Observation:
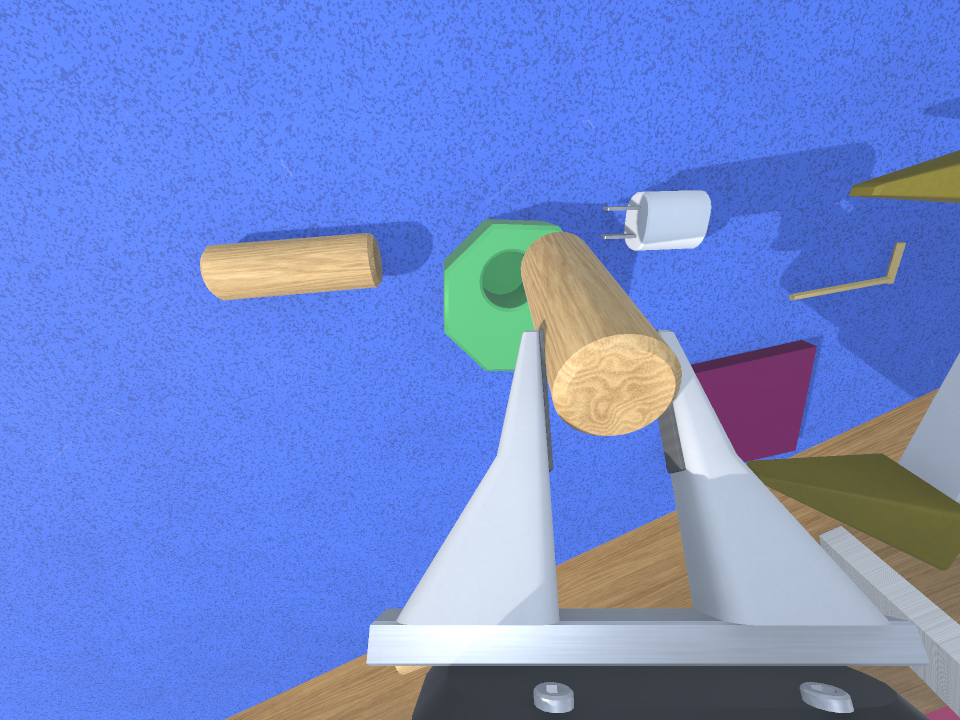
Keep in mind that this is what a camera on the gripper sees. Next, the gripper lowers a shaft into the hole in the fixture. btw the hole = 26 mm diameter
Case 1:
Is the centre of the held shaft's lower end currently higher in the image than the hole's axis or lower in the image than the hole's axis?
higher
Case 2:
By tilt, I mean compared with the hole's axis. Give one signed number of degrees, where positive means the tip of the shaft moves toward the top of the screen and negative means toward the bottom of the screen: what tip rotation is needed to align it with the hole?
-8
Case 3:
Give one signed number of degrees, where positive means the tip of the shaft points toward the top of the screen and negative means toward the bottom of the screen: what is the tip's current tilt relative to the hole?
8
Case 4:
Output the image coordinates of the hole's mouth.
(511, 281)
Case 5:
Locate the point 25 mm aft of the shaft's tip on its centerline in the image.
(569, 294)
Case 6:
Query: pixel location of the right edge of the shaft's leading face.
(584, 266)
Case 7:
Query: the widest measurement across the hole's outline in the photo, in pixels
59
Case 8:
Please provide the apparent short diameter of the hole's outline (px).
55
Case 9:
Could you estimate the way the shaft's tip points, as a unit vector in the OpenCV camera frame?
[0.00, -0.54, 0.84]
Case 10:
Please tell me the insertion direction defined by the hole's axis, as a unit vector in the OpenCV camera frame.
[-0.11, -0.41, 0.91]
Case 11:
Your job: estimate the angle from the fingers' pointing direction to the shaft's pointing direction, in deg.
34
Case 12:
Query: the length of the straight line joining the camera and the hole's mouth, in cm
17.7 cm
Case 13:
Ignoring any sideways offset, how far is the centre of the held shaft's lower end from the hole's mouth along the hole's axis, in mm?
38 mm
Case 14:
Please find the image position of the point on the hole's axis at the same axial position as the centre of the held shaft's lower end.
(530, 305)
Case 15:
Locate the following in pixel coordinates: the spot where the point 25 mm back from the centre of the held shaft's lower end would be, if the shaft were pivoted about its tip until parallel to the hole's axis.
(580, 282)
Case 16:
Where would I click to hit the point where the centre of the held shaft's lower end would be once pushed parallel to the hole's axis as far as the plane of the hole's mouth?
(530, 249)
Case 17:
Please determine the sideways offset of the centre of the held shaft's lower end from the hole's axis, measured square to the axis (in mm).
16
